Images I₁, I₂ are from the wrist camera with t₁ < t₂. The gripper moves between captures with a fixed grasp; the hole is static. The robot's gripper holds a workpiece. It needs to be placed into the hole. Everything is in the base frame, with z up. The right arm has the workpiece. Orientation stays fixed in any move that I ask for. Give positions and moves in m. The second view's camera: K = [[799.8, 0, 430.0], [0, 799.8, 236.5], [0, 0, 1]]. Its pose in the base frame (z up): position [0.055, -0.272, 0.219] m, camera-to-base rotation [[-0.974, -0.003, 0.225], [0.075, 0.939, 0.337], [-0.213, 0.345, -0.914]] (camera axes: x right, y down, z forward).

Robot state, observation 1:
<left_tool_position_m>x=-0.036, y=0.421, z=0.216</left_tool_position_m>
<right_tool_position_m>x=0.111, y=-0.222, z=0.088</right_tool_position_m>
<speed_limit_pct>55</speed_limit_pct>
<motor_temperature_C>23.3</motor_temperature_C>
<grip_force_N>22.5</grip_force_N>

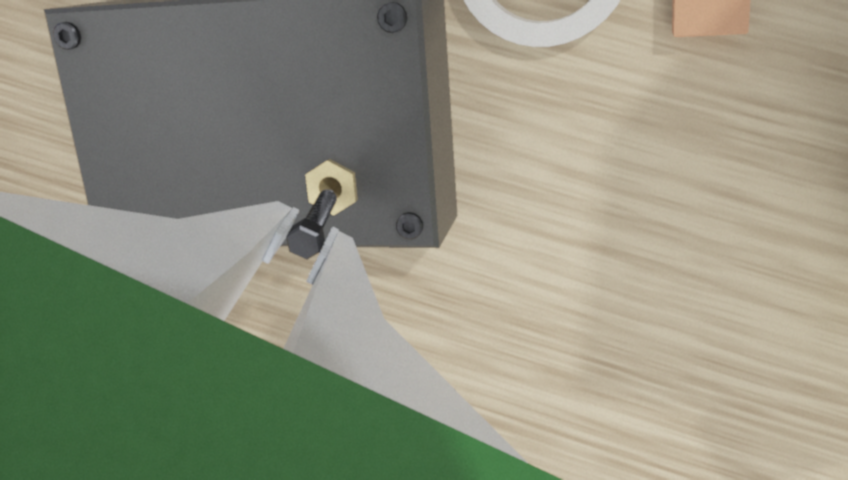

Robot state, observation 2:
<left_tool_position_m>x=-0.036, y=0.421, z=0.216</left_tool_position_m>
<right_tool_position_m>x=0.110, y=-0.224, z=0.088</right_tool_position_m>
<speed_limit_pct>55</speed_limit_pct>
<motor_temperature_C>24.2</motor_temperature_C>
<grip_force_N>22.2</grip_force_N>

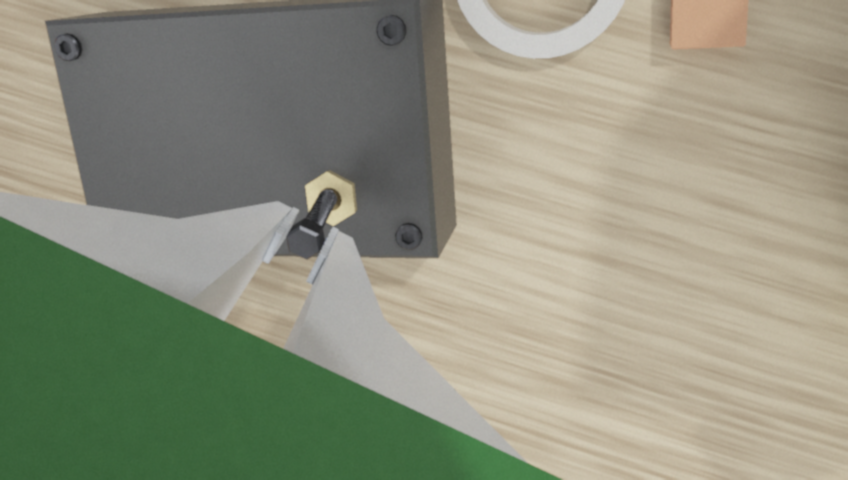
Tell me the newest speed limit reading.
55%

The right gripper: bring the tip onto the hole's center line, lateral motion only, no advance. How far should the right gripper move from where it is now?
x=0.000, y=0.001, z=0.000

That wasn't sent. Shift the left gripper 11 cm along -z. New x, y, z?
x=-0.036, y=0.421, z=0.106
